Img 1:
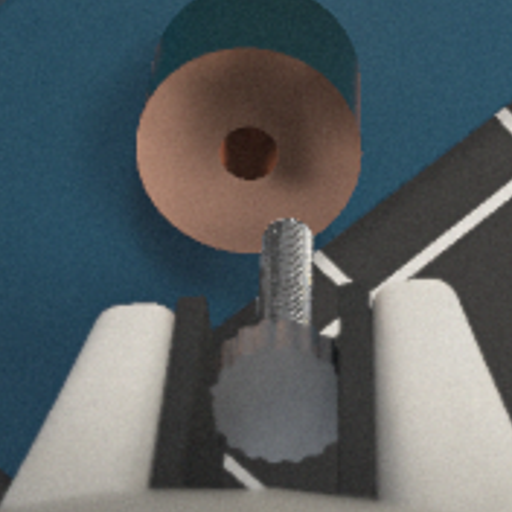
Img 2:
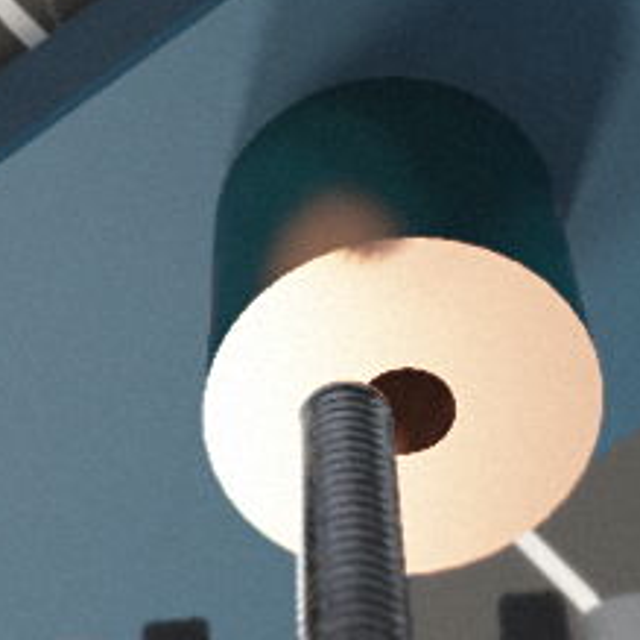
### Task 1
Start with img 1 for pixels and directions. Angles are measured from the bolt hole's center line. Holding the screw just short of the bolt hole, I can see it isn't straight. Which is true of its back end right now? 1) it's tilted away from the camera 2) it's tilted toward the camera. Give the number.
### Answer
1
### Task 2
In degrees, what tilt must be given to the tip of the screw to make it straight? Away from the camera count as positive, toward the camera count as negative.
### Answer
+3°
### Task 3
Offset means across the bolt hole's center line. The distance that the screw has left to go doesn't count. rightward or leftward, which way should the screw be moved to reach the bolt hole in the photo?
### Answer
leftward
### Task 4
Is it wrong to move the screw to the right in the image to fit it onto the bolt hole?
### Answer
Yes
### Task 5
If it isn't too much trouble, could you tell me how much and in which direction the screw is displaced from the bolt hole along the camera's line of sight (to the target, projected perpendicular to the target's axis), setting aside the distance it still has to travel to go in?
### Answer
3.9 mm away from the camera
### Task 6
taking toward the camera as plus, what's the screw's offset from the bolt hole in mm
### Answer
-3.9 mm
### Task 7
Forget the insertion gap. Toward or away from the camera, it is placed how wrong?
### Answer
Too far away from the camera
